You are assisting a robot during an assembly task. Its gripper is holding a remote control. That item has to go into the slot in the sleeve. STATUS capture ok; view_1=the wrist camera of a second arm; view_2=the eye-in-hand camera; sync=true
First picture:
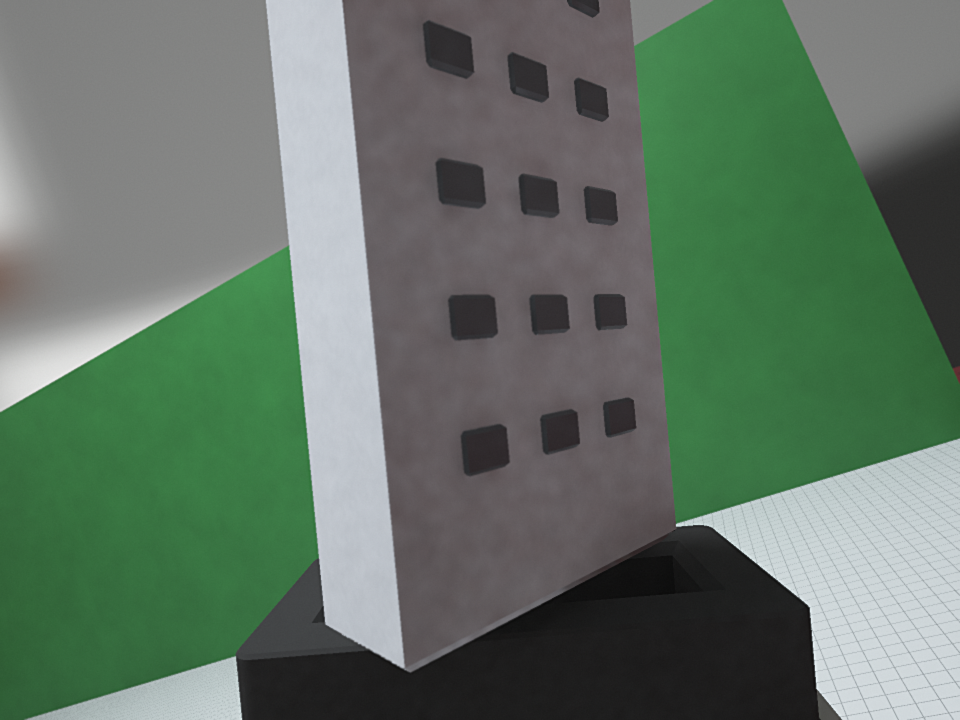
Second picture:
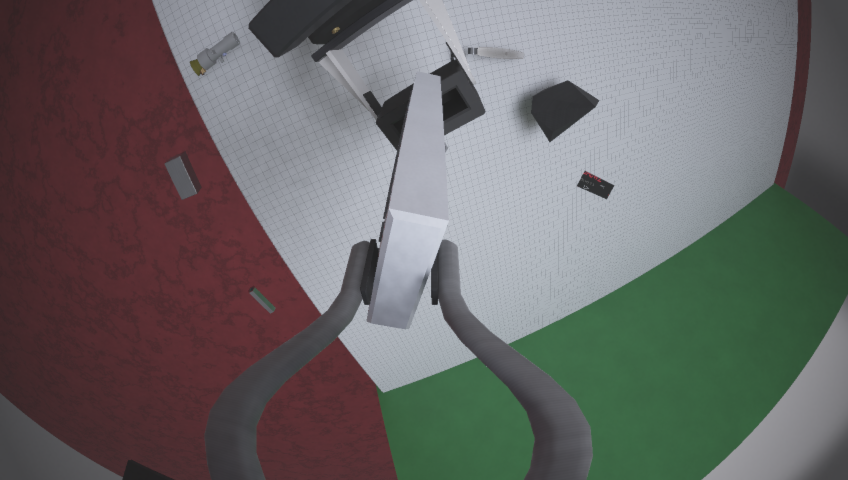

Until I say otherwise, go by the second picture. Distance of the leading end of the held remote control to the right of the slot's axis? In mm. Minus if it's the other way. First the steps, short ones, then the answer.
Tip at (419, 107), slot at (430, 116)
Gap along the axis ≈ 2.6 mm
Pushed straight in, it lands at (420, 105)
Its miss has a component of 10.7 px to the left
Scale that way ≈ 1.73 px/mm
Offset = 10.7 / 1.73 = 6.2 mm
Answer: -6.2
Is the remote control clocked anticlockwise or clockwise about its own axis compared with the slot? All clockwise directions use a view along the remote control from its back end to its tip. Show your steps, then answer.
Across its tip, its midline runs from (411, 105) to (428, 109)
Matched to the slot, that would run from (414, 100) to (424, 114)
So it's rolled about 44° anticlockwise
Answer: anticlockwise
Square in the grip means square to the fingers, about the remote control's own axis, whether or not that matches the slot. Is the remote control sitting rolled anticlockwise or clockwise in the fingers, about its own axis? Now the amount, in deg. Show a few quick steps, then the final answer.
Across its tip, its midline runs from (411, 105) to (428, 109)
Square in the fingers, that would run from (410, 107) to (428, 107)
So it's rolled about 16° clockwise
Answer: 16° clockwise
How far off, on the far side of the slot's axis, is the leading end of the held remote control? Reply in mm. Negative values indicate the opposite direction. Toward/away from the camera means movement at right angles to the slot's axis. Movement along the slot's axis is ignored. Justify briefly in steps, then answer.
The second picture: tip at (419, 107), slot at (430, 116)
The first picture: tip at (526, 582), slot at (514, 577)
Let g be the gap along the axis, d the offset away from the second picture's camera, and s the offset to the right in the second picture
s ≈ -6.2 mm
In the second picture it looks -5.1 mm out along the axis: 0.34 g + 0.94 d + 0.04 s = -5.1
In the first picture it looks -0.6 mm out along the axis: 0.94 g + 0.28 d + 0.21 s = -0.6
Solving: g = 2.6 mm, d = -6.1 mm
Answer: -6.1
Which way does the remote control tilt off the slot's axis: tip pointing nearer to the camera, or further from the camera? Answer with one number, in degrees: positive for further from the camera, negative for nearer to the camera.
0
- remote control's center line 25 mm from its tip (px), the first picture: (506, 357)
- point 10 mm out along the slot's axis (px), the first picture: (507, 498)
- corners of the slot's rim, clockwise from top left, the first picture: (356, 570), (671, 544), (708, 585), (327, 616)
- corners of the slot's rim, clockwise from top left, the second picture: (392, 125), (455, 88), (468, 108), (406, 143)
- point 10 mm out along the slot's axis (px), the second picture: (429, 122)
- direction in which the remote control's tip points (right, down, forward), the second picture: [0.03, -0.66, 0.75]
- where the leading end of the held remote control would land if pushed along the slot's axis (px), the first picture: (528, 605)
